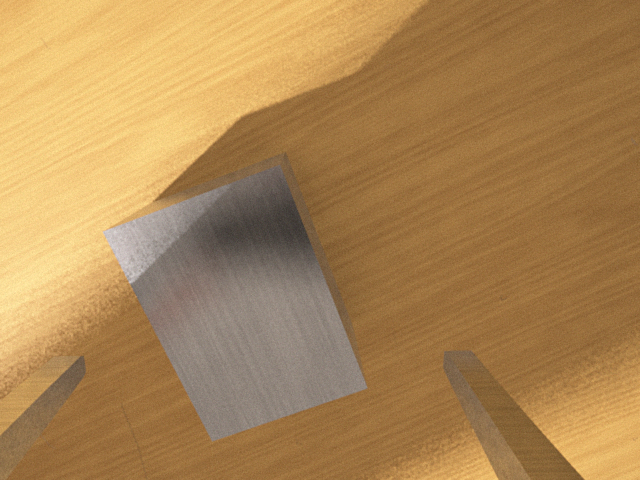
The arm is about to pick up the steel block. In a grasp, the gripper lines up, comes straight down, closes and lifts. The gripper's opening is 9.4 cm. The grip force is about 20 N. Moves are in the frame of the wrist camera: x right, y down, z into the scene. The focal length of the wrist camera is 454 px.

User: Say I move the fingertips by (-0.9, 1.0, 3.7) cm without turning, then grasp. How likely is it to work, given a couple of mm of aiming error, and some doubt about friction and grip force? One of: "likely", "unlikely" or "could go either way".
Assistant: could go either way

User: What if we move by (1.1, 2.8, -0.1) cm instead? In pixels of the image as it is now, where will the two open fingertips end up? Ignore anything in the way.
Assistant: (127, 473) and (487, 465)

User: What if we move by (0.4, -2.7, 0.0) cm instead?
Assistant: (99, 258) and (458, 256)

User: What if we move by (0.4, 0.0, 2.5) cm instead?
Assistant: (139, 341) and (435, 338)

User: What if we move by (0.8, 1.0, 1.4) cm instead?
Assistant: (136, 384) and (456, 379)
